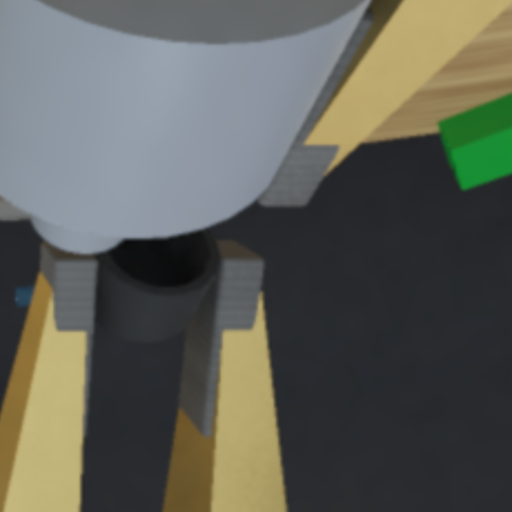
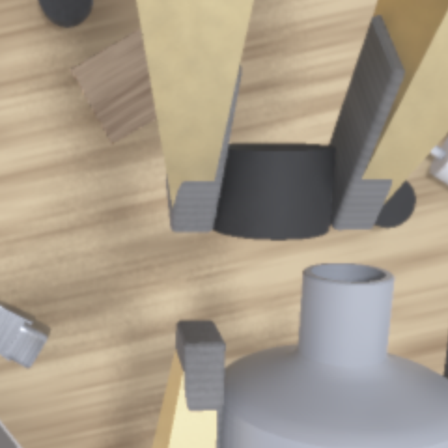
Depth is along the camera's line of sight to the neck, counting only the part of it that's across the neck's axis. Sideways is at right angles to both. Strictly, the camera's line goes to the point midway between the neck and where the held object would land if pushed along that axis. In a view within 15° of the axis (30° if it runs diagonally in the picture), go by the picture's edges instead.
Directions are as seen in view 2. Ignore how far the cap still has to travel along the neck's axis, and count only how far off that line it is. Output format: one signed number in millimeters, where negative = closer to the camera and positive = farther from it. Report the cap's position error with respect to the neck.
-4.6

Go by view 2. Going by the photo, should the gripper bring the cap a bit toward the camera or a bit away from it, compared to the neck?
A bit away from the camera, 4.6 mm.

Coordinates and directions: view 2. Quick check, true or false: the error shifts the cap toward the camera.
True

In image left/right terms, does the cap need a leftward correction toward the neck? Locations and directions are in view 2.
No

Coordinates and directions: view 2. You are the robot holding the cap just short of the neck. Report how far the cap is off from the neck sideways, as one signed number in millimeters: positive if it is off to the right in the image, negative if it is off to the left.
-15.2 mm

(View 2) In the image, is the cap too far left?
Yes
